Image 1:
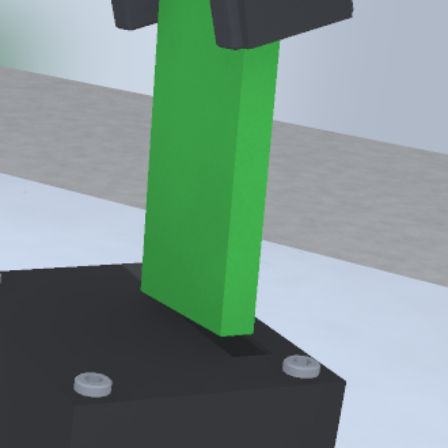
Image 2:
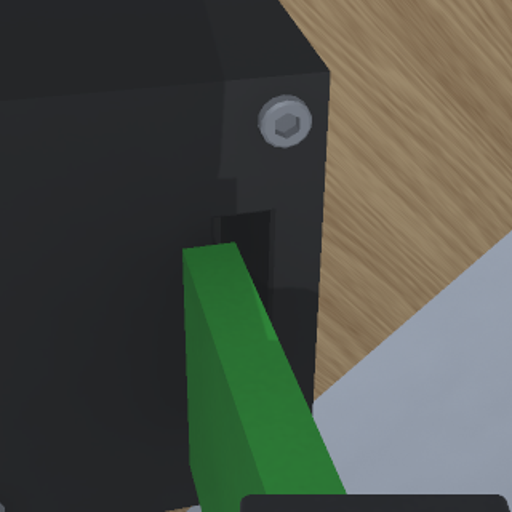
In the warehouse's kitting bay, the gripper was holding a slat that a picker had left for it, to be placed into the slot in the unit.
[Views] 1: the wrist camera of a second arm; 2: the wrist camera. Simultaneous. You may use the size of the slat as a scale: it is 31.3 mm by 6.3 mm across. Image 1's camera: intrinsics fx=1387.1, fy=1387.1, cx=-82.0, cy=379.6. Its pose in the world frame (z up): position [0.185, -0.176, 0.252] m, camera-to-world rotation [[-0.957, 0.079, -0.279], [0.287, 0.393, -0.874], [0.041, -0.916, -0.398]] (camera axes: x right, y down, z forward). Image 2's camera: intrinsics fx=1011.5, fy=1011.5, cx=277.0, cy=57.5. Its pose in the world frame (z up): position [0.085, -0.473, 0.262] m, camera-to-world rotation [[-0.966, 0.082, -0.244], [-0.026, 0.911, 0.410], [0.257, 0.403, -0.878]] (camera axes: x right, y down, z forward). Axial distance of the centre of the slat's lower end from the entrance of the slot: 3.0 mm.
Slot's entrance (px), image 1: (209, 322)
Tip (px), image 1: (193, 311)
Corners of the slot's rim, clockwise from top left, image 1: (154, 294), (186, 291), (269, 352), (234, 355)
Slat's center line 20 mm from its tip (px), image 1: (202, 203)
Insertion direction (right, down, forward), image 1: [-0.04, 0.92, 0.40]
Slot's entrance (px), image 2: (241, 323)
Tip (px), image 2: (211, 356)
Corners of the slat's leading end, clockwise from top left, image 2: (182, 248), (234, 241), (238, 455), (189, 464)
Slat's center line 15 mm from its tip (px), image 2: (237, 437)
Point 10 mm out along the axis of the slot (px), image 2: (260, 377)
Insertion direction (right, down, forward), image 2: [-0.26, -0.40, 0.88]
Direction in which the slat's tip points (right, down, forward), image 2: [-0.25, -0.32, 0.91]
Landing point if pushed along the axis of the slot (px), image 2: (206, 340)
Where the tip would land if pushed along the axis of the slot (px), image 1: (191, 327)
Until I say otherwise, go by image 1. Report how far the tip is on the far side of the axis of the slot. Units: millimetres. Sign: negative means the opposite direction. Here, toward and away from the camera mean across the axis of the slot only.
-4
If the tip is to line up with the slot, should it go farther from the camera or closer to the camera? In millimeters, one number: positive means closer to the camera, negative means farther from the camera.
-4
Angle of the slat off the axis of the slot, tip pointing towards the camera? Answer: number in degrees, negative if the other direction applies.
+4
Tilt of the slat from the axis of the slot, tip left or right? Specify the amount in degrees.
3 degrees right
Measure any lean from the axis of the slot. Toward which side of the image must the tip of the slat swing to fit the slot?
Left
